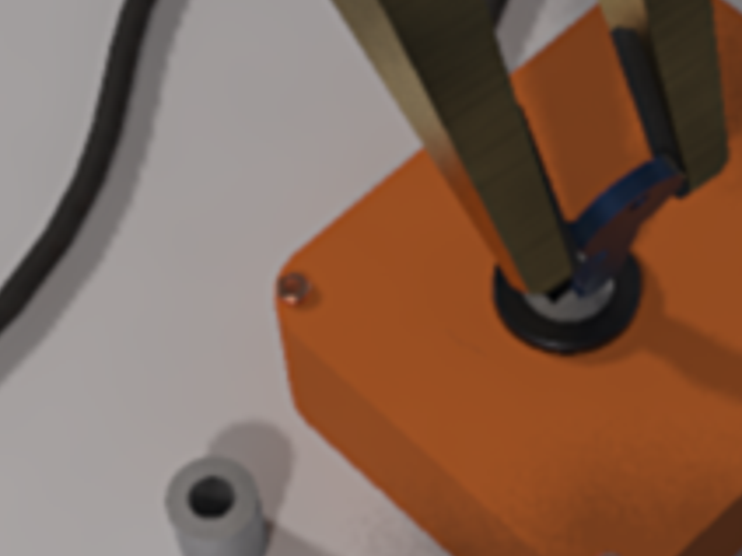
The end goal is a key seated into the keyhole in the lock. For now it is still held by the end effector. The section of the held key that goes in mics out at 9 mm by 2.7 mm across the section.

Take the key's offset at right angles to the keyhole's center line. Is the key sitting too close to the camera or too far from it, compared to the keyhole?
Too close

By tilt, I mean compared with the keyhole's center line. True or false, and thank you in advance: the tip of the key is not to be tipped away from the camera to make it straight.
True

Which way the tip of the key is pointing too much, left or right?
It points too much to the left.

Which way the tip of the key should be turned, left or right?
It should be turned to the right.

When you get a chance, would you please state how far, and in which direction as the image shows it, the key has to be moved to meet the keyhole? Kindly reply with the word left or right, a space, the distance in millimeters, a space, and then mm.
left 3.8 mm

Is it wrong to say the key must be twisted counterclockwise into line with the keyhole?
No

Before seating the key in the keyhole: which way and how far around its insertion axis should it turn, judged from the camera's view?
counterclockwise 8°

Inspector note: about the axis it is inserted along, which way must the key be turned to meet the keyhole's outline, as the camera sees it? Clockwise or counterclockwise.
counterclockwise
